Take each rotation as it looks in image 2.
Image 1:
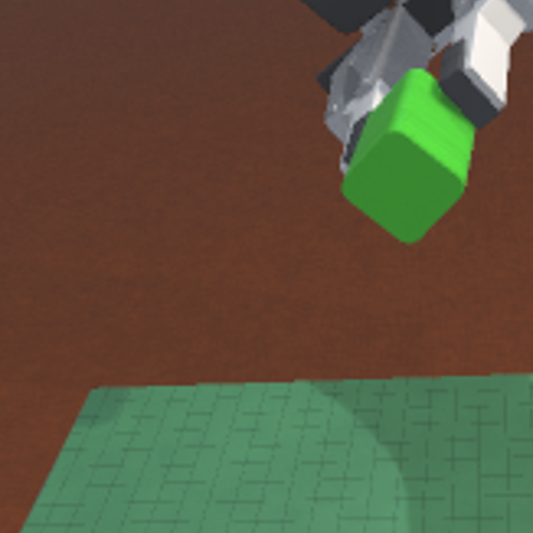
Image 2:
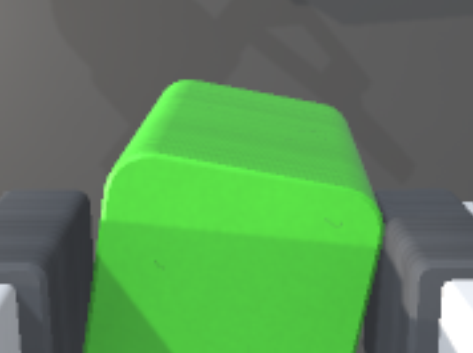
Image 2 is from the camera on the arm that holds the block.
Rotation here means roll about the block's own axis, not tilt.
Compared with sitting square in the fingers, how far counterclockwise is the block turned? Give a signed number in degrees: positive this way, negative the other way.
-10
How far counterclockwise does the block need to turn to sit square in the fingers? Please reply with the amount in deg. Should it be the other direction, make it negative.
+10
